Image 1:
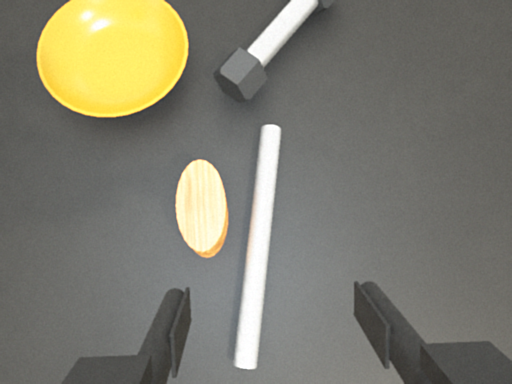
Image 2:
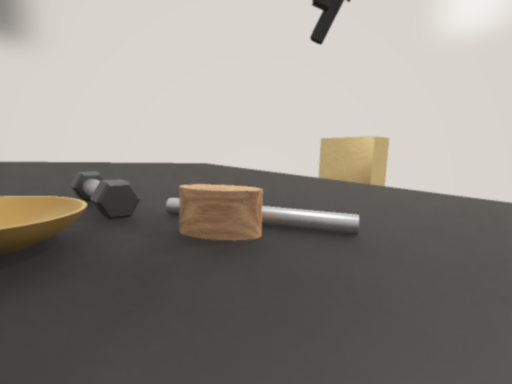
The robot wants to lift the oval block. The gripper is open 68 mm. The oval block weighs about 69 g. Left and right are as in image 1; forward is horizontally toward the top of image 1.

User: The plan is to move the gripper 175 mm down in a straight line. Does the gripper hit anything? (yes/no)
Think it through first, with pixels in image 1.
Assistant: Path of the gripper's tip: [272, 301] to [260, 302]
Height above the table: 203 mm to 29 mm
Nothing is in the way.
Answer: no
